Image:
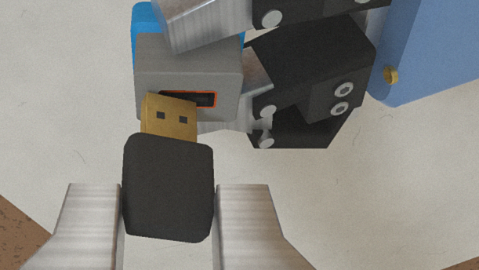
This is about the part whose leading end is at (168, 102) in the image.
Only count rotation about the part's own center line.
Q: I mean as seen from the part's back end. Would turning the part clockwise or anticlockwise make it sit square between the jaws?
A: anticlockwise

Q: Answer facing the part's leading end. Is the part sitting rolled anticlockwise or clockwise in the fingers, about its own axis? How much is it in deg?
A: anticlockwise, 19 degrees
